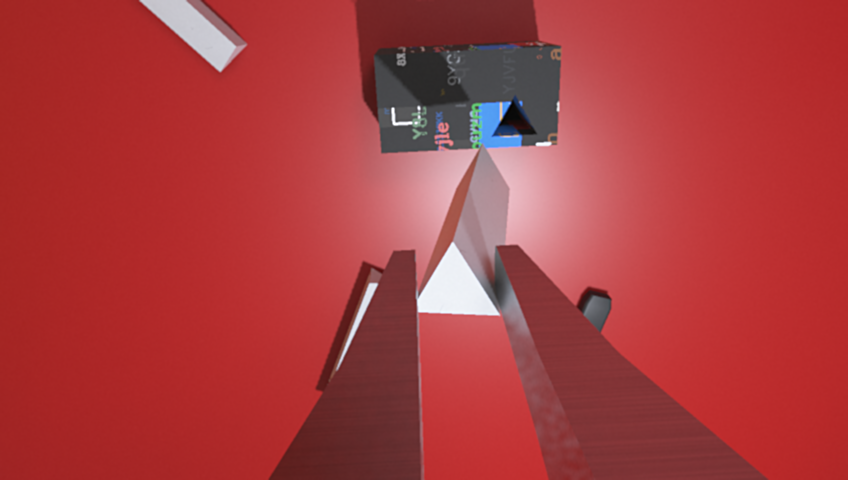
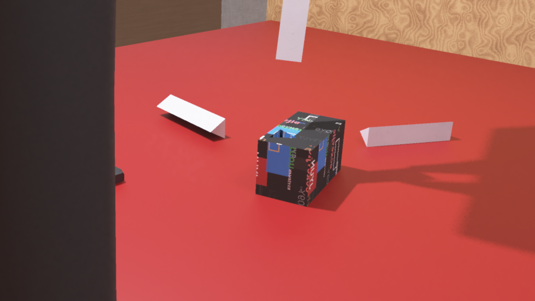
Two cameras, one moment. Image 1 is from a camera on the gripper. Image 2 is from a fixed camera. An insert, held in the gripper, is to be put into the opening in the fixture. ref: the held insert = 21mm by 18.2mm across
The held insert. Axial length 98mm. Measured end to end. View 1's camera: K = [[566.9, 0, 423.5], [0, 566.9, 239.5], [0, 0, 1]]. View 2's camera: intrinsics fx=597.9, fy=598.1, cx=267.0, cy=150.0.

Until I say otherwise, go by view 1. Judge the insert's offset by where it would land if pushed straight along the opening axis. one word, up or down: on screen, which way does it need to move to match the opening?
up

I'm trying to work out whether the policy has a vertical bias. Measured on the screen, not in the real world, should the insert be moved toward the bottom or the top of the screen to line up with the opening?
Top

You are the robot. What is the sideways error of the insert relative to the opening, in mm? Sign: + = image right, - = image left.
-21.7 mm

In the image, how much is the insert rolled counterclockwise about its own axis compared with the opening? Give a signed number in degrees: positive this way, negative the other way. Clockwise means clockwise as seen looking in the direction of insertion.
0

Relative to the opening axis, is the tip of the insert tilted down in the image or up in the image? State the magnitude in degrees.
Up, 1°
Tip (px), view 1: (482, 173)
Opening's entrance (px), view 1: (514, 122)
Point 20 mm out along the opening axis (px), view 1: (522, 130)
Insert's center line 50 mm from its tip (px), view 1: (471, 218)
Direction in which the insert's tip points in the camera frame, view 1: [0.16, -0.38, 0.91]
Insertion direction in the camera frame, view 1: [-0.03, -0.38, 0.93]
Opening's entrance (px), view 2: (282, 134)
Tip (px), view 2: (287, 60)
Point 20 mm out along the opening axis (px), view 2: (283, 111)
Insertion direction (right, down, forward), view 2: [-0.05, 0.93, 0.37]
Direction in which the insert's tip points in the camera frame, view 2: [-0.12, 0.97, 0.21]
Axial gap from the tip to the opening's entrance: 56.3 mm
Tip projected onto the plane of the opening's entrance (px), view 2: (283, 125)
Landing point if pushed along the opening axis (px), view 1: (468, 142)
